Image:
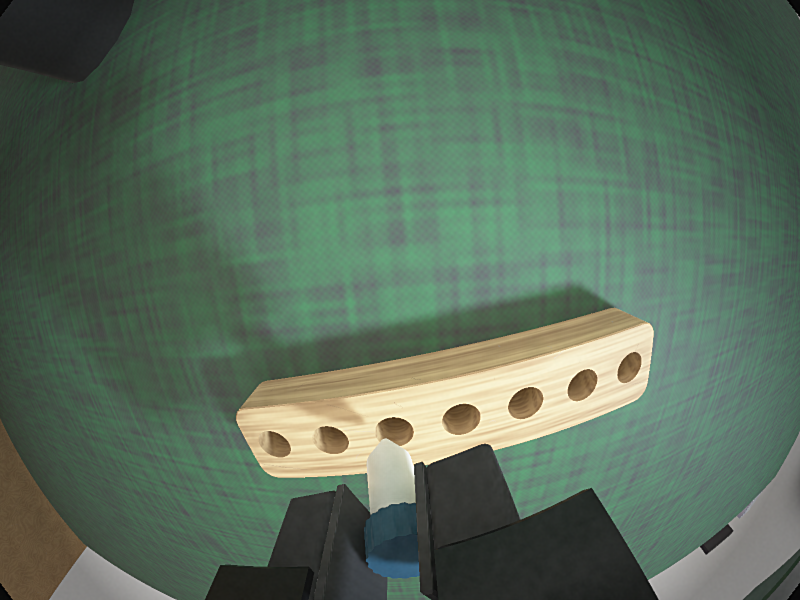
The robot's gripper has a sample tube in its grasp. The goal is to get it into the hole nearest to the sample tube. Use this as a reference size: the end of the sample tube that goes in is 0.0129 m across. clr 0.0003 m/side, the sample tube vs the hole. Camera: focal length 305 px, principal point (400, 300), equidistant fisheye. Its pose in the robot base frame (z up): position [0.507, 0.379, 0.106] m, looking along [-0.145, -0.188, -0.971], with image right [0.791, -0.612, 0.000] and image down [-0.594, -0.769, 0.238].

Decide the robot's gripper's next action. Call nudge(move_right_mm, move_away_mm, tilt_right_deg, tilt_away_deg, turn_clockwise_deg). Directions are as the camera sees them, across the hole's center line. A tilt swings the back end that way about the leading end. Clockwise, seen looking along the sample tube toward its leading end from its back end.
nudge(2.8, 1.5, -7, 9, 0)

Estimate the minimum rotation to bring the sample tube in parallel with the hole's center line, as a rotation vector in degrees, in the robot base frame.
[2, -11, 0]

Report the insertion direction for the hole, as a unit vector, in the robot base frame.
[0.00, 0.00, -1.00]
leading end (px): (385, 442)
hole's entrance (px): (394, 432)
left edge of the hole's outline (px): (374, 431)
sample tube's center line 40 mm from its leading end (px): (403, 535)
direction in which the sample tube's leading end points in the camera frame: [-0.13, -0.09, 0.99]
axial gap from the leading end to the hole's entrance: 7.5 mm
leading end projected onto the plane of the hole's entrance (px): (386, 428)
